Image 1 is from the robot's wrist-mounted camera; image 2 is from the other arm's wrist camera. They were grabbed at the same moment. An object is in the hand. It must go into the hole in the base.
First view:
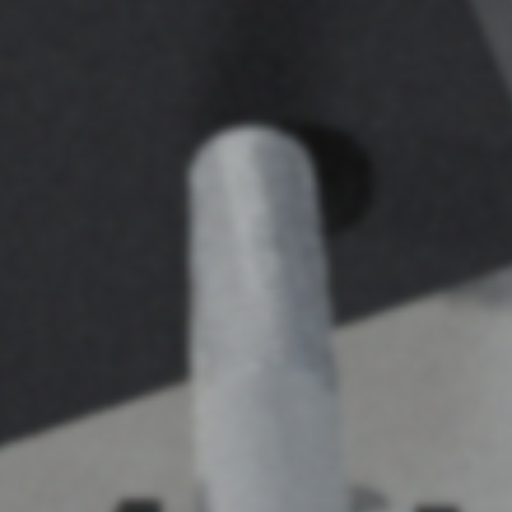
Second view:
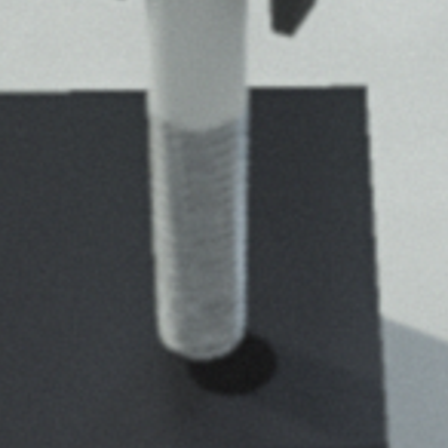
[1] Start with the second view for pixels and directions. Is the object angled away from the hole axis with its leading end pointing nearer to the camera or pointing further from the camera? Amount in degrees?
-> further, 1°
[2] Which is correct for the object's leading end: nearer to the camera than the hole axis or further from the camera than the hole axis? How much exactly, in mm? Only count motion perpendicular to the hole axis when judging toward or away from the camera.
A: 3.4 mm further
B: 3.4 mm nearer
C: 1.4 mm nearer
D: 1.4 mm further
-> A
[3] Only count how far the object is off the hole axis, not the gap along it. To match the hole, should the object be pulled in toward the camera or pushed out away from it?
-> Pulled in
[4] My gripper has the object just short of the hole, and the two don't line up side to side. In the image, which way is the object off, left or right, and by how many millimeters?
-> Left, 3.4 mm
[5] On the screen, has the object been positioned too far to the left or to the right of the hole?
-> It has been positioned too far to the left.
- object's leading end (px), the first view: (251, 180)
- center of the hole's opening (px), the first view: (308, 182)
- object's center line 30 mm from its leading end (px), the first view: (266, 406)
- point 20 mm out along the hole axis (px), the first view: (310, 322)
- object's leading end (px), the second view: (201, 329)
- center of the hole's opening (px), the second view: (232, 363)
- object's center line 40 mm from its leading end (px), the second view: (196, 33)
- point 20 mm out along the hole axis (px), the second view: (224, 230)
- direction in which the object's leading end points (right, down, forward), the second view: [-0.02, 0.60, 0.80]
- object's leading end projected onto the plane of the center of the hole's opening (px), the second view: (202, 344)
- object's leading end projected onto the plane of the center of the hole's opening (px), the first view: (252, 165)
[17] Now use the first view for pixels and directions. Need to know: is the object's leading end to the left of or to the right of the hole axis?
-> left
